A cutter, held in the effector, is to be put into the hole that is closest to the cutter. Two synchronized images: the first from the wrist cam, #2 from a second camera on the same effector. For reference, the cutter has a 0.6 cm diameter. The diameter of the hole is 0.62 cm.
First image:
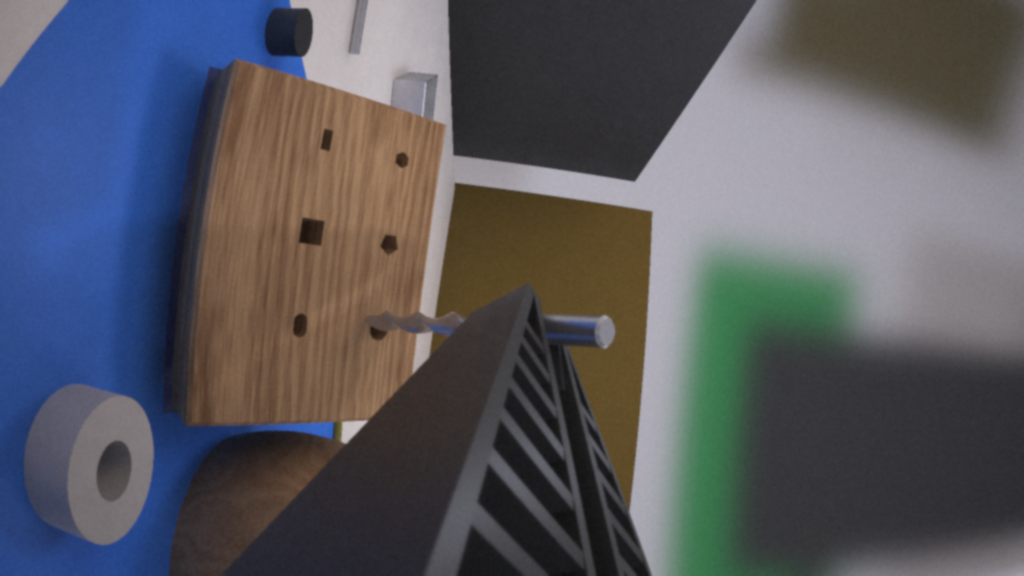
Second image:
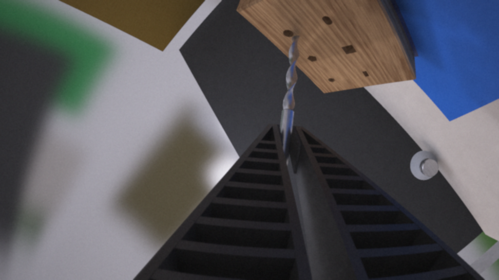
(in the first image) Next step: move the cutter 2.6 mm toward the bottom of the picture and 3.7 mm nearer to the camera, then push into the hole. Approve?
Not yet. That move goes the wrong way. Swing the cutter's rear end 6 degrees toward the bottom of the picture and 2 degrees further from the camera, pivoting on its leading end. Move the cutter 2.6 mm toward the bottom of the picture and 3.7 mm further from the camera. Then guide it straight in.
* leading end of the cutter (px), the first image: [373, 319]
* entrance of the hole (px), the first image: [378, 330]
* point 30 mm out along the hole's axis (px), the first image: [439, 348]
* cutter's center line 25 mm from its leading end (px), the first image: [422, 322]
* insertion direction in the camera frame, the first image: [-0.70, -0.09, 0.70]
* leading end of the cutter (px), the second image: [295, 37]
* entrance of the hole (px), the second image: [288, 33]
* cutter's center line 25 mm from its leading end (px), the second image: [292, 75]
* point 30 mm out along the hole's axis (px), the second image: [278, 76]
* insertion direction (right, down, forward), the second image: [0.24, -0.93, 0.30]
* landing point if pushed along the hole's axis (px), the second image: [296, 35]
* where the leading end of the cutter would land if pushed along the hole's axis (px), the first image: [371, 318]
